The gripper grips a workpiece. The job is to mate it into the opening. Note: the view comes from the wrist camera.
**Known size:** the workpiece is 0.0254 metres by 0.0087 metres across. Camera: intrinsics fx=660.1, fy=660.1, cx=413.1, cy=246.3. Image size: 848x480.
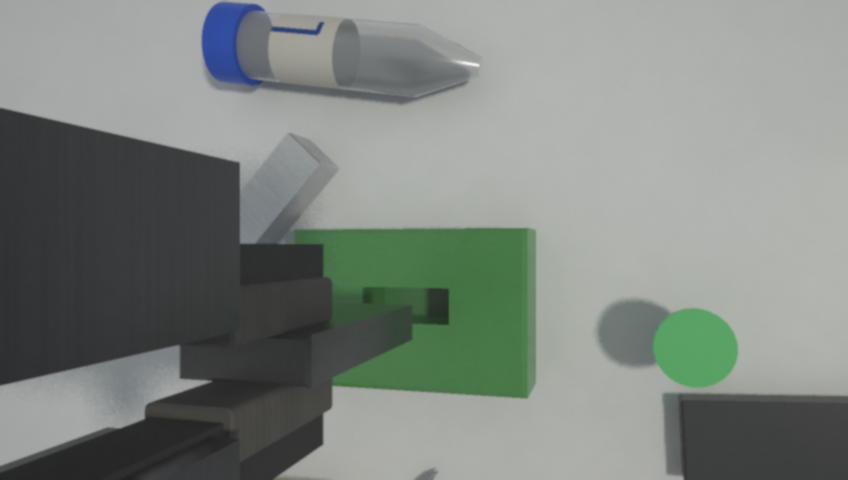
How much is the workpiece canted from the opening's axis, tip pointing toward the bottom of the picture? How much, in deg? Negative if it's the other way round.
0
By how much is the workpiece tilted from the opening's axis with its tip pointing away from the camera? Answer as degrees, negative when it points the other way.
0
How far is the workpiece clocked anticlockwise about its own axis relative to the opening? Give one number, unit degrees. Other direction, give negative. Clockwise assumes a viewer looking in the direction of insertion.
0
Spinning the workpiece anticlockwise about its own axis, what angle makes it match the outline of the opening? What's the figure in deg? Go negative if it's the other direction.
0
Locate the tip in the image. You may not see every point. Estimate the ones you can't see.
(365, 320)
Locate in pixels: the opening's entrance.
(404, 305)
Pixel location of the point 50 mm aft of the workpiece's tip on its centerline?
(270, 349)
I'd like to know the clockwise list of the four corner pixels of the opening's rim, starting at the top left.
(362, 286), (448, 288), (448, 325), (362, 322)
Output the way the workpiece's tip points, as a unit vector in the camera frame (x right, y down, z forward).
[0.28, 0.00, 0.96]
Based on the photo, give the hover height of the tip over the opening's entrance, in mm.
34.4 mm
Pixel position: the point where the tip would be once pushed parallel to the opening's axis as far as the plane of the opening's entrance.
(405, 308)
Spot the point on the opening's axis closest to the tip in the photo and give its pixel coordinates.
(365, 317)
